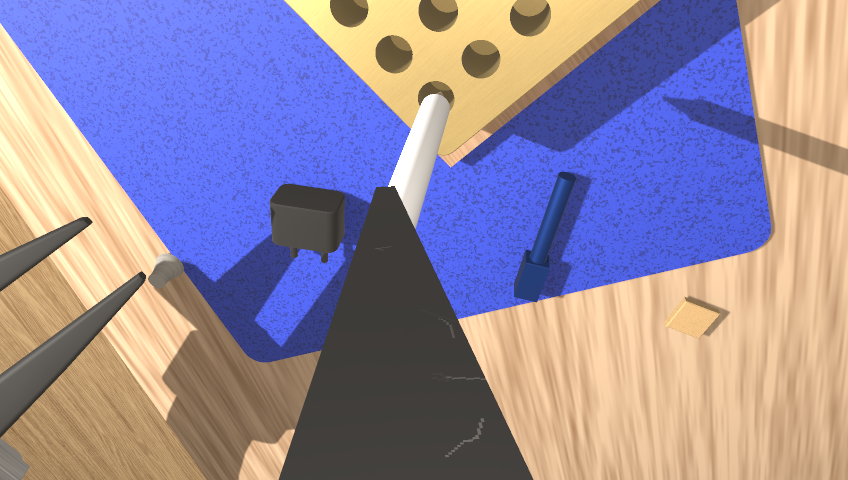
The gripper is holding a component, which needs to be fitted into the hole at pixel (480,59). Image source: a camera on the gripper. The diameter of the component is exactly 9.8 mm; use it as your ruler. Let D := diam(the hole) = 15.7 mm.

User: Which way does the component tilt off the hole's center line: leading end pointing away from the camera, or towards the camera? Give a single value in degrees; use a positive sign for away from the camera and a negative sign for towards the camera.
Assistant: 0.0
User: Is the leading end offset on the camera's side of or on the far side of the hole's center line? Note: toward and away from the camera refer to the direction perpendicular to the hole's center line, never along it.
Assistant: Far side
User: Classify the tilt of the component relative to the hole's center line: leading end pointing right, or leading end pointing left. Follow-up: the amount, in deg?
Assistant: 0.0°
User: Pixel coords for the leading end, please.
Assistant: (440, 92)
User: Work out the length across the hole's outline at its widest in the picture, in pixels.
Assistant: 39 px
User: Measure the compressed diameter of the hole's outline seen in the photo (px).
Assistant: 38 px
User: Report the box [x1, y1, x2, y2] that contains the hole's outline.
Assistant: [461, 39, 500, 78]
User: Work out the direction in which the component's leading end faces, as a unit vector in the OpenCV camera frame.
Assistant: [0.14, -0.55, 0.82]
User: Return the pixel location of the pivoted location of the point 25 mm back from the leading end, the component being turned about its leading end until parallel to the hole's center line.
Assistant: (431, 119)
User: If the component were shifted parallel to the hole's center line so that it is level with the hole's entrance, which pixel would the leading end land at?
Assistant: (451, 61)
